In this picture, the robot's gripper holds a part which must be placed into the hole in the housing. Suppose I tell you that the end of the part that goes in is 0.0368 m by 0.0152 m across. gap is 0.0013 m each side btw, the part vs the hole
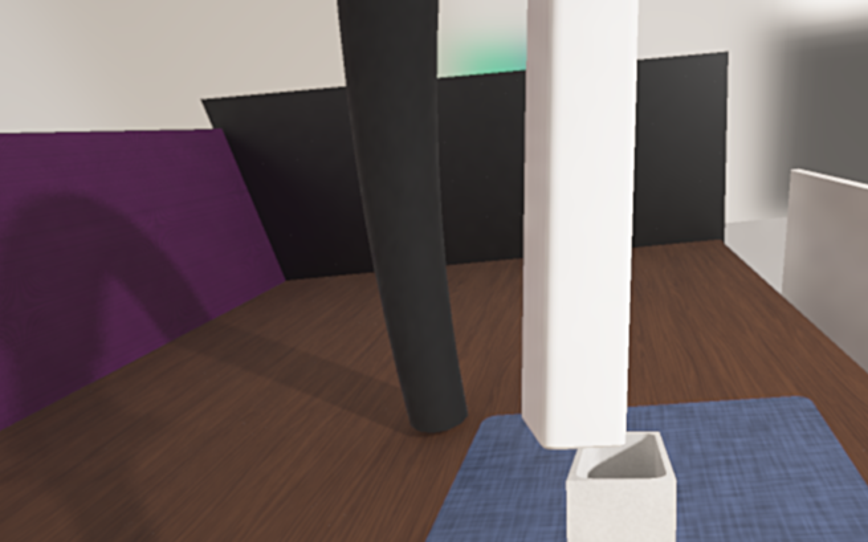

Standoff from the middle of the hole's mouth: 7.0 mm
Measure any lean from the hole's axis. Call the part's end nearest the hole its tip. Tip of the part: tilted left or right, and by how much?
Left by 1.8°
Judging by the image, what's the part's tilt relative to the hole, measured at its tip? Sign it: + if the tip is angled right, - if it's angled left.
-1.8°
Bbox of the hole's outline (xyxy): [574, 433, 668, 478]
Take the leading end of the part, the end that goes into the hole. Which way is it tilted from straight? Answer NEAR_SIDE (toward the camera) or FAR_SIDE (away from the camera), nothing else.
NEAR_SIDE
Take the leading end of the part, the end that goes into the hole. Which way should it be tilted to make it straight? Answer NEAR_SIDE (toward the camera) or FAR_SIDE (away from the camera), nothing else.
FAR_SIDE
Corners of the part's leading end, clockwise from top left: (523, 417), (580, 416), (624, 446), (545, 449)
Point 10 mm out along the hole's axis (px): (621, 408)
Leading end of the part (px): (566, 430)
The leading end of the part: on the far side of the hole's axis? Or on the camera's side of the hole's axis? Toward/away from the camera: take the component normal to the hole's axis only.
Camera's side
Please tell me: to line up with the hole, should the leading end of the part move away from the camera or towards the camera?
Away
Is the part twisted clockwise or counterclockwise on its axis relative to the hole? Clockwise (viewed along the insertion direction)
Counterclockwise
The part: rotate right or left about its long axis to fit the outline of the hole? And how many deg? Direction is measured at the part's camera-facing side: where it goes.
Left, 17.3°
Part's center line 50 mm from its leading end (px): (571, 185)
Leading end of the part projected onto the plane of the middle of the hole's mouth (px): (566, 462)
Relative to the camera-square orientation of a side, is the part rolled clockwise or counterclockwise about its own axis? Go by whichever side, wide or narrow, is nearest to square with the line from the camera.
Counterclockwise
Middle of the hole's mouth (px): (621, 451)
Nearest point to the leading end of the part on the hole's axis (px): (621, 421)
